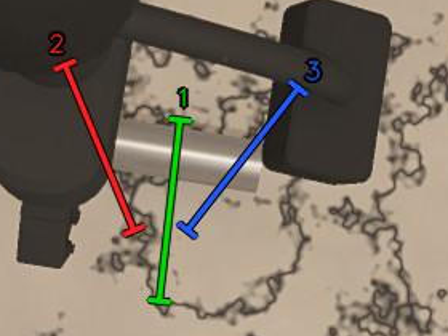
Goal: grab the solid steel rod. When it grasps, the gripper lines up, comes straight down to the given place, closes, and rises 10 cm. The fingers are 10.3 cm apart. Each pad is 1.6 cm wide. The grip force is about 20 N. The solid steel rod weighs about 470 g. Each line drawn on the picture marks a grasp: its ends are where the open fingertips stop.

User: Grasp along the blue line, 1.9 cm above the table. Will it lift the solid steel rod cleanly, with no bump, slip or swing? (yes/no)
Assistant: no
